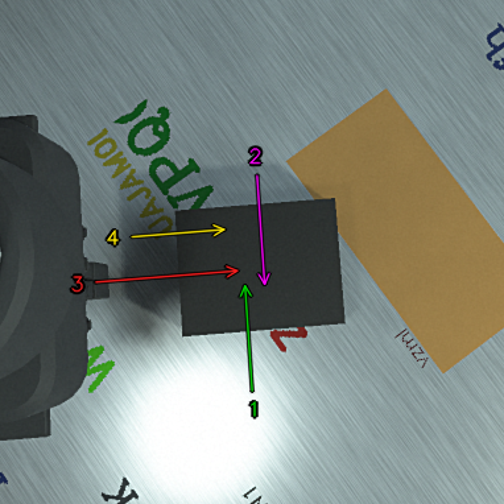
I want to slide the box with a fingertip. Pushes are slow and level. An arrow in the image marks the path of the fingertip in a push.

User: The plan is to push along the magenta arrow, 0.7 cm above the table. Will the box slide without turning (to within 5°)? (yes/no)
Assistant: yes
